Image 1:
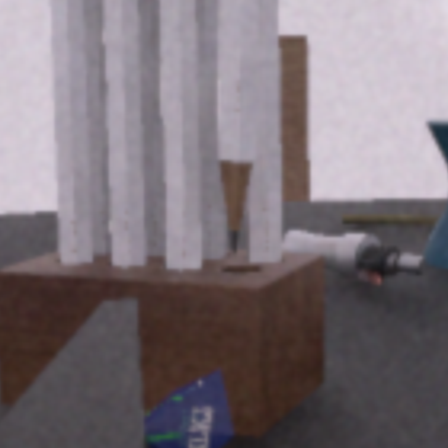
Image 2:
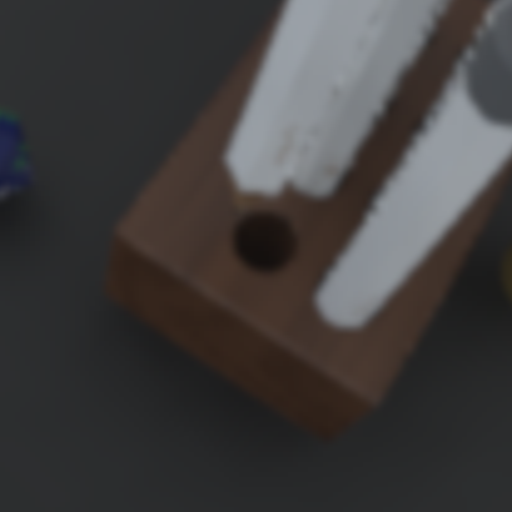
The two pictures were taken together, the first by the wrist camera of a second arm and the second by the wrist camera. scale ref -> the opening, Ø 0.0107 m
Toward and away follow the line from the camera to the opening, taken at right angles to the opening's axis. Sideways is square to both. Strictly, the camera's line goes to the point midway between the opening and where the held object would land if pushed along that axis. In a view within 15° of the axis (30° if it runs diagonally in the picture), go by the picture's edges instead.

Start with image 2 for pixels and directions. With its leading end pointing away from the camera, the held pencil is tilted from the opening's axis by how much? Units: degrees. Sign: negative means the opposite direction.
2.0

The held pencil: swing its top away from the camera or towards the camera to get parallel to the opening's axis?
Away

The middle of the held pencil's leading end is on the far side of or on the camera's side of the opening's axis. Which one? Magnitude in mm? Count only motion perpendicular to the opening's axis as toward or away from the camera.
Far side, 0.5 mm

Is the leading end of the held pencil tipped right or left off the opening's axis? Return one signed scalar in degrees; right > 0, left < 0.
-1.3

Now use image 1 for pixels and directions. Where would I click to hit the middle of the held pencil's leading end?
(233, 253)

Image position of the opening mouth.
(241, 269)

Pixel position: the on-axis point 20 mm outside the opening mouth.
(240, 190)

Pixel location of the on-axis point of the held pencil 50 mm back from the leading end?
(237, 51)

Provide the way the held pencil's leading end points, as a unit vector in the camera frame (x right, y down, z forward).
[-0.01, 0.97, 0.24]

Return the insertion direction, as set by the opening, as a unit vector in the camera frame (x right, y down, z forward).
[0.03, 0.97, 0.25]

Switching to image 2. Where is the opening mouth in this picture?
(266, 240)

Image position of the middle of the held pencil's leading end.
(236, 211)

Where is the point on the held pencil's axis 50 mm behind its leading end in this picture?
(296, 88)

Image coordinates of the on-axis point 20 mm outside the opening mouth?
(288, 197)

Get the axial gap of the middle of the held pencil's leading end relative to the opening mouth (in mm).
5.0 mm

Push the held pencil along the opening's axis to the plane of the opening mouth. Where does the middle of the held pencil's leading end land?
(232, 222)

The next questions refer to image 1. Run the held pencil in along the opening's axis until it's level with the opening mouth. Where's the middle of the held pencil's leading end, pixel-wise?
(234, 273)

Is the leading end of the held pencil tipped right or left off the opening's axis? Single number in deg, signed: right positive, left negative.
-2.2

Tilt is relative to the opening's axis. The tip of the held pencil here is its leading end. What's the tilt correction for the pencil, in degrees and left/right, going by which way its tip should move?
2.2° right

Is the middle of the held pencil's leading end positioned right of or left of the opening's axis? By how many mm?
Left, 1.9 mm

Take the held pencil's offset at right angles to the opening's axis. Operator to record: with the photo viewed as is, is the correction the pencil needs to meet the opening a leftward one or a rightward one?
Rightward
